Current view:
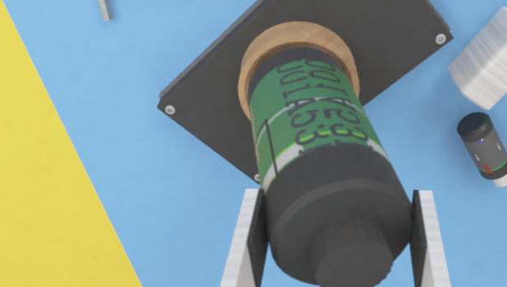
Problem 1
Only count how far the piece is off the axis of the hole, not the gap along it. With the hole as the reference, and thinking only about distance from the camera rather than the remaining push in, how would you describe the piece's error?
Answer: Closer to the camera than the target
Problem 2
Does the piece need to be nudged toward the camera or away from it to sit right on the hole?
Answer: Away from it
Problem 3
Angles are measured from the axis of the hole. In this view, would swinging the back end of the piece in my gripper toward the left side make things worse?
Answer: No
